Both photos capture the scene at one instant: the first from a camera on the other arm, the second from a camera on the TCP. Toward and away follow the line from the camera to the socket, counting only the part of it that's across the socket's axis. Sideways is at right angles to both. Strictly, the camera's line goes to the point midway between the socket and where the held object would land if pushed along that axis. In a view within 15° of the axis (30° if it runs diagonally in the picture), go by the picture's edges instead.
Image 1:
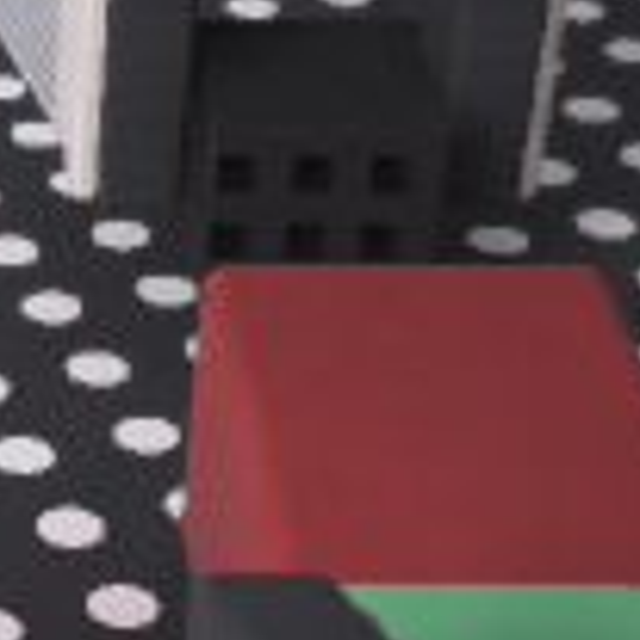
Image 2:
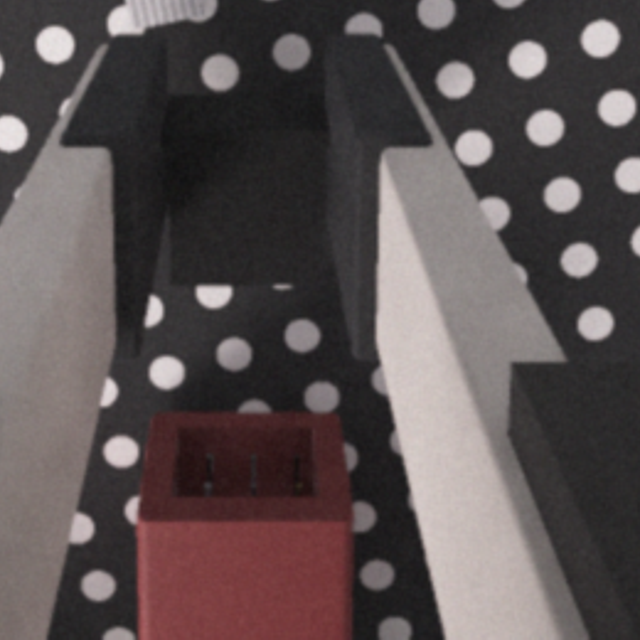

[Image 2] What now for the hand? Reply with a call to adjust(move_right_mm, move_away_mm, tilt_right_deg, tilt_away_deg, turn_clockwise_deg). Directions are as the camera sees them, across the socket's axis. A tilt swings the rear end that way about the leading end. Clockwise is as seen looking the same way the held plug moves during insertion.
adjust(-0.1, 0.0, 0, 0, 1)
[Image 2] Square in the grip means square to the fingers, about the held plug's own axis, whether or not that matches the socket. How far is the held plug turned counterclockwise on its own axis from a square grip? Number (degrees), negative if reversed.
+0.8
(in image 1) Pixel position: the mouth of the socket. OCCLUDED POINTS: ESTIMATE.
[385, 402]
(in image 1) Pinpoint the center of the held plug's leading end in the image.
[323, 209]
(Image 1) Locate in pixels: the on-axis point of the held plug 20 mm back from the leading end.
[287, 98]
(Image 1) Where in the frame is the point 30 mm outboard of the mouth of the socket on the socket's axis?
[320, 203]
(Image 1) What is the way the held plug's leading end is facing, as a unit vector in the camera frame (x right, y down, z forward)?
[-0.04, 0.54, -0.84]
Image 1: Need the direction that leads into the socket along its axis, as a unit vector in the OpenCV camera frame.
[-0.04, 0.54, -0.84]
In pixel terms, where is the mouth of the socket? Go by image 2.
[245, 460]
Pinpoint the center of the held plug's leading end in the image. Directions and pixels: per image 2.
[246, 260]
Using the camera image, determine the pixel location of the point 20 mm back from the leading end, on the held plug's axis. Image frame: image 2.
[246, 112]
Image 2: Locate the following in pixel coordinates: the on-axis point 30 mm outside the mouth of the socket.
[245, 252]
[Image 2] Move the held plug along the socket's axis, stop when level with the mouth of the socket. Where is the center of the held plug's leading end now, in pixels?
[246, 460]
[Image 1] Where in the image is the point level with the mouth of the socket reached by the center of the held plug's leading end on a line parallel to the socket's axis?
[386, 402]
